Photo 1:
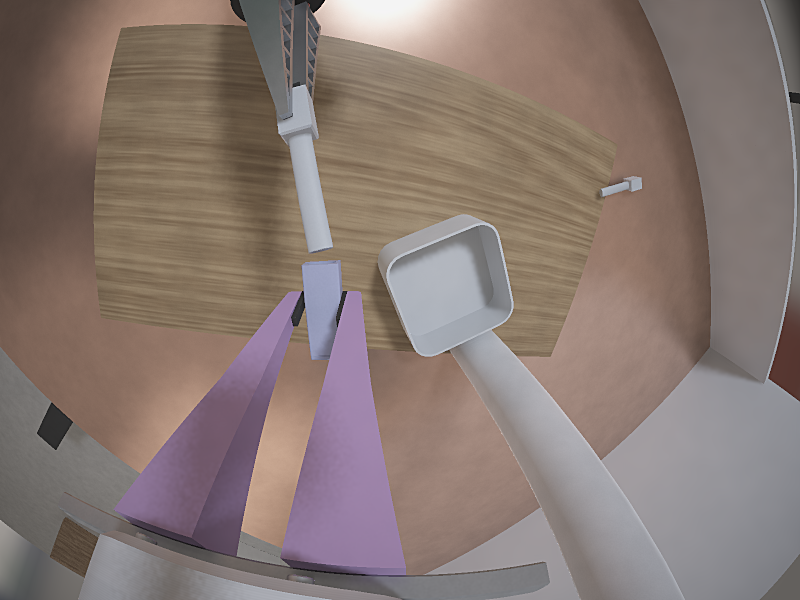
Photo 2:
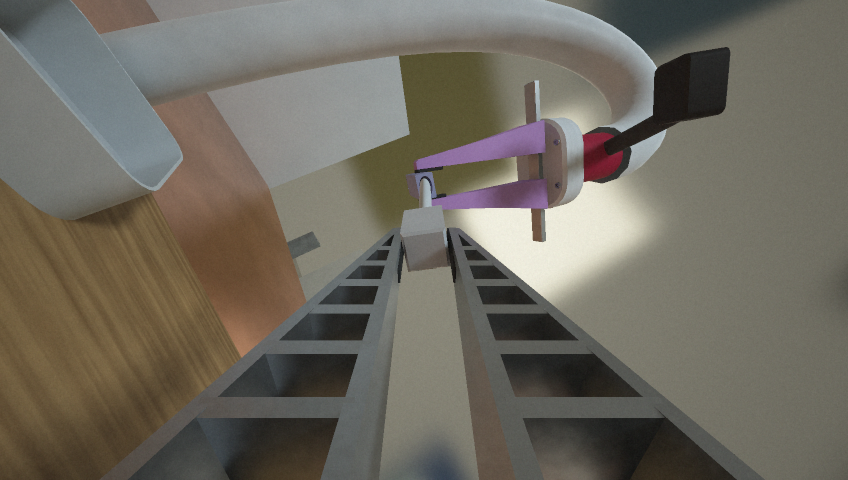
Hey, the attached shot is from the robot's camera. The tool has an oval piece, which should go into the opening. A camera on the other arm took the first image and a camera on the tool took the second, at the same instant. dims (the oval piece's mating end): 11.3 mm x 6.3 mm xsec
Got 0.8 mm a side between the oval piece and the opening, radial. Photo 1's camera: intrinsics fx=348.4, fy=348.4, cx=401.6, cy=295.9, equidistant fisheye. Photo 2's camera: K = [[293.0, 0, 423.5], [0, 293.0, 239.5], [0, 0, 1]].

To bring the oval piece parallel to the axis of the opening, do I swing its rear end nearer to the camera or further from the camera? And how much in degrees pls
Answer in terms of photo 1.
15° nearer

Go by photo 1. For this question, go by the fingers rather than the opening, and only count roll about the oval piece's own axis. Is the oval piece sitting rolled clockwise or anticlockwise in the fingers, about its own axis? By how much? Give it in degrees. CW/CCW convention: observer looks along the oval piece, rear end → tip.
9° anticlockwise

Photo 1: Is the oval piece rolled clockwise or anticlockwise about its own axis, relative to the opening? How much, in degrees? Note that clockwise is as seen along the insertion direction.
2° clockwise

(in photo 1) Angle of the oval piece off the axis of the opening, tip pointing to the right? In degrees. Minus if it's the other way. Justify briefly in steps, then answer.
Tip at [321, 250]
50 mm back along its center line: [301, 148]
If it were straight, that would be at [316, 137]
The difference has a component of 15.8 px to the left
At about 2.21 px/mm, that's 15.8 / 2.21 = 7.1 mm
Its rear end leans asin(7.1 / 50) = 8° that way, so its tip points to the right
Answer: 8
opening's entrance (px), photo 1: [321, 262]
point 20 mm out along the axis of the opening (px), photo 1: [318, 216]
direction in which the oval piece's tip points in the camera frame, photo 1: [0.23, 0.97, 0.02]
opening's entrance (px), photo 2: [426, 186]
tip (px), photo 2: [425, 187]
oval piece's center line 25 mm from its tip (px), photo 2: [425, 200]
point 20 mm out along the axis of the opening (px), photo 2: [433, 188]
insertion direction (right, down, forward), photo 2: [-0.20, -0.22, 0.96]
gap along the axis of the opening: 5.2 mm
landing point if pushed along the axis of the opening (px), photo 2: [423, 187]
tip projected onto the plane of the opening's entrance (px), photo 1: [321, 262]
